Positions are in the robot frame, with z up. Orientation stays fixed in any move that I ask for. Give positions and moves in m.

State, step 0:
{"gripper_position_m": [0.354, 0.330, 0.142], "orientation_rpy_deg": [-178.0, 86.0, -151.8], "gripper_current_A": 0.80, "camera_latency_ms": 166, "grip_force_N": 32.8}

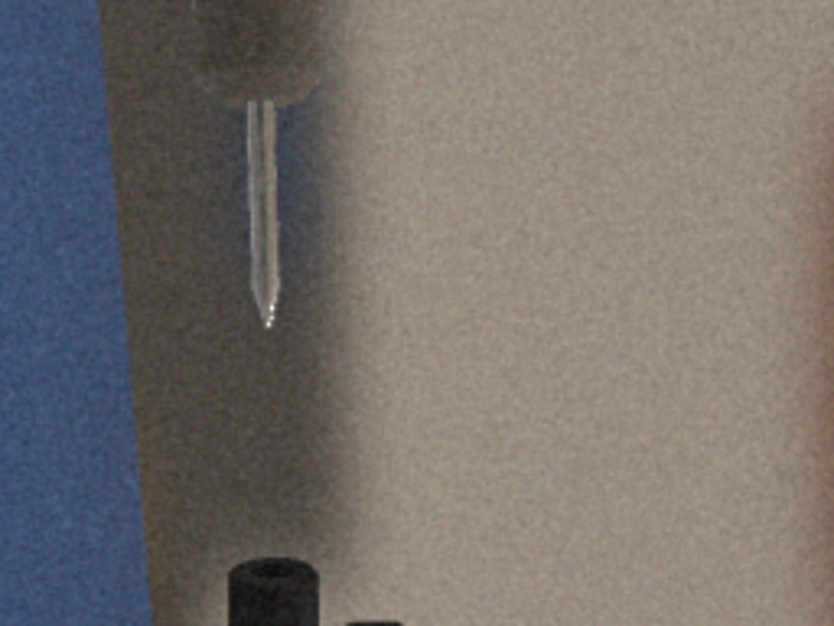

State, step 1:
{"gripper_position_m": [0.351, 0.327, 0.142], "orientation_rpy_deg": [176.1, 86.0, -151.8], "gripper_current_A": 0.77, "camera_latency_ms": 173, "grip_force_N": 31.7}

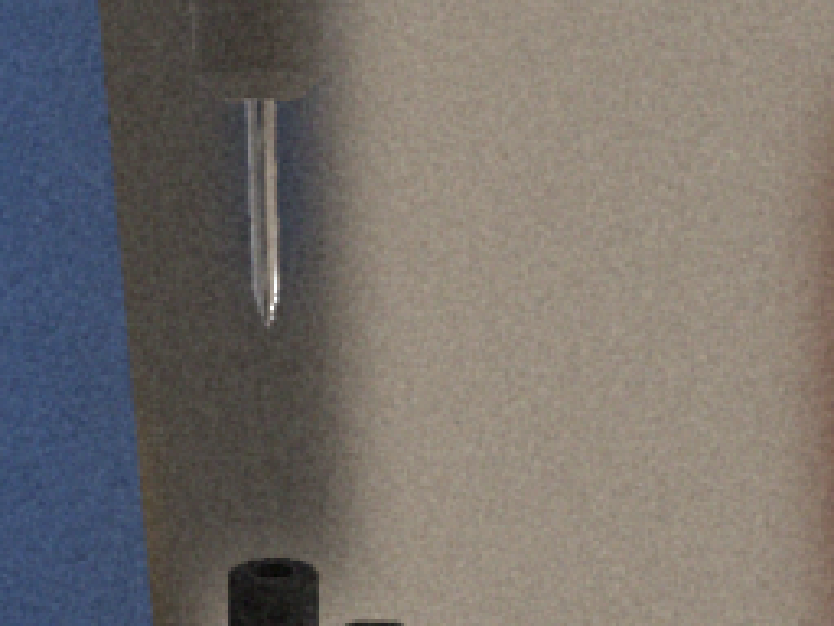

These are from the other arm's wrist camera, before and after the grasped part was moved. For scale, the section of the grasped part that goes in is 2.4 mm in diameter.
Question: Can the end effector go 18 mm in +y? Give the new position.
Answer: [0.351, 0.345, 0.142]
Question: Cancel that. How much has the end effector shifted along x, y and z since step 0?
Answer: [-0.003, -0.003, 0.000]
